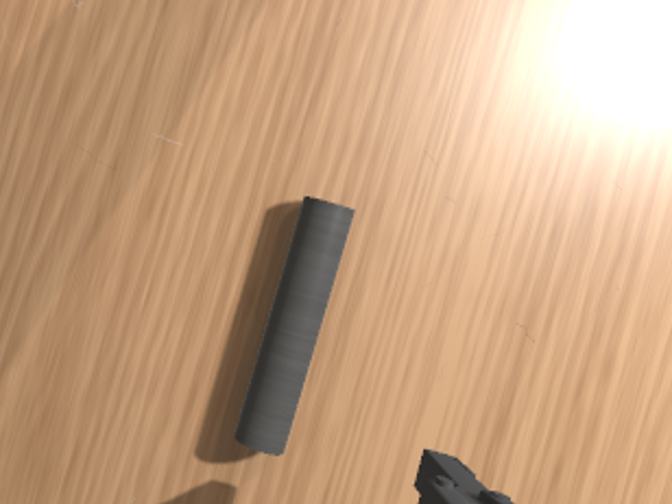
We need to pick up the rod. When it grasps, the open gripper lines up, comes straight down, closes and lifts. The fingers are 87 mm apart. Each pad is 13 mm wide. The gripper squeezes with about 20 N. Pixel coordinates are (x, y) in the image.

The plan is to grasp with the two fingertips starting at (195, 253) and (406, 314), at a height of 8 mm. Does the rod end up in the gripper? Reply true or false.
true
